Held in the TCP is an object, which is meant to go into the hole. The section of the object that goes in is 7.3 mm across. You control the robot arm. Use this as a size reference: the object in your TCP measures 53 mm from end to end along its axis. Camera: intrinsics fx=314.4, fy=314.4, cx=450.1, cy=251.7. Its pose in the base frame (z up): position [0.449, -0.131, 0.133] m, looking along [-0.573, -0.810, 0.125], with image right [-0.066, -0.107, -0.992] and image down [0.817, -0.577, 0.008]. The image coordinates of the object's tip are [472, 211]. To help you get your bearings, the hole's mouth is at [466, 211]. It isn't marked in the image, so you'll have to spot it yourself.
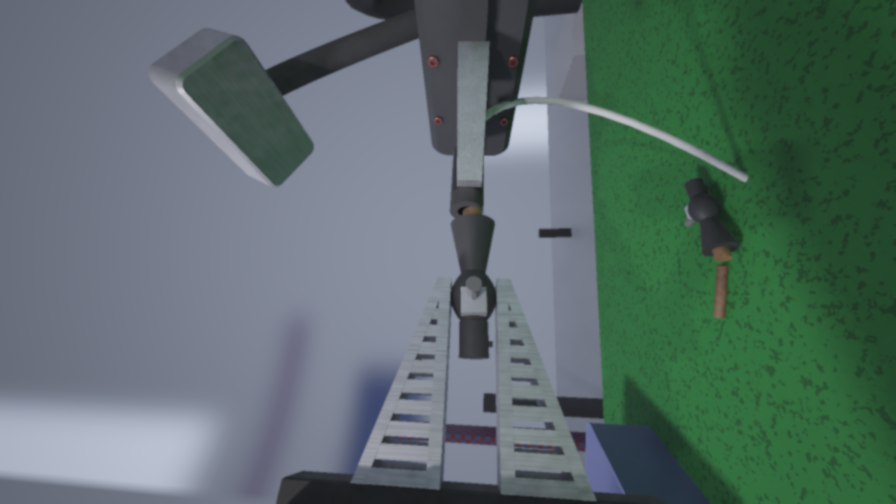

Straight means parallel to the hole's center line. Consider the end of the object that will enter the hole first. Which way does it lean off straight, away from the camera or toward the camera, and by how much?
Toward the camera, 4°
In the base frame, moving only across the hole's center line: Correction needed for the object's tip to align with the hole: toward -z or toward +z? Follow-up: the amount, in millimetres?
+z, 3.0 mm
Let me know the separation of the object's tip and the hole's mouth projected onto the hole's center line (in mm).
5.6 mm
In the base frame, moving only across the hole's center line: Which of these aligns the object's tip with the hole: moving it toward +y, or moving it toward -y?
-y
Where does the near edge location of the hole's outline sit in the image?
[466, 206]
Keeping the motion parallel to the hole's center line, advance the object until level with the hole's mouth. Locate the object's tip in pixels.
[472, 199]
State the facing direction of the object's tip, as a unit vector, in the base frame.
[-0.98, 0.21, 0.02]
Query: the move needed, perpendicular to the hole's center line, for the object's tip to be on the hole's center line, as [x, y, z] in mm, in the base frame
[-1.2, -8.2, 3.0]
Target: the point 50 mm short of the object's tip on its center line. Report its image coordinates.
[473, 348]
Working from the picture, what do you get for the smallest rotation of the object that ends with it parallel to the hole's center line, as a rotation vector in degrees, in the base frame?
[0, -1, 4]
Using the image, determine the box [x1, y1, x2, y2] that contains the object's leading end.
[463, 206, 482, 216]
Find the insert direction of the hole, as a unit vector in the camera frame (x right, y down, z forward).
[0.05, -0.89, 0.45]
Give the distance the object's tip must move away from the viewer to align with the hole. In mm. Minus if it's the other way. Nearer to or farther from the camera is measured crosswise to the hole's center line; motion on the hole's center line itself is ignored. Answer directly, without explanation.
8.5
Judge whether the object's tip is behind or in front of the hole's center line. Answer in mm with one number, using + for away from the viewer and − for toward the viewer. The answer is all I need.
-8.5
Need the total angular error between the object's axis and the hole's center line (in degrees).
4°
